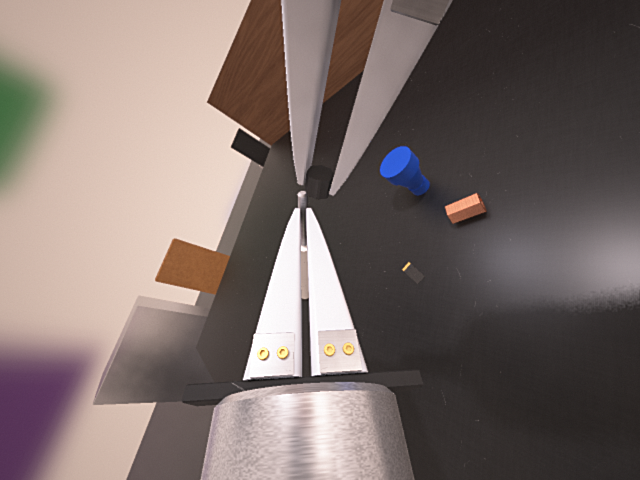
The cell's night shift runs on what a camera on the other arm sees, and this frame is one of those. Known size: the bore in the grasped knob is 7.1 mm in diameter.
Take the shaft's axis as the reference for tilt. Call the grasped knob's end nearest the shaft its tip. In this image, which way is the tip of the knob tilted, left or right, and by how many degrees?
Left, 5 degrees
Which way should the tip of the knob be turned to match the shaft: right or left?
Right
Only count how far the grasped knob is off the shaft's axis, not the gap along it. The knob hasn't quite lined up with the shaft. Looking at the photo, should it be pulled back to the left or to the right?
It should be pulled back to the left.
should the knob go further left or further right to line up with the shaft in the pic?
further left
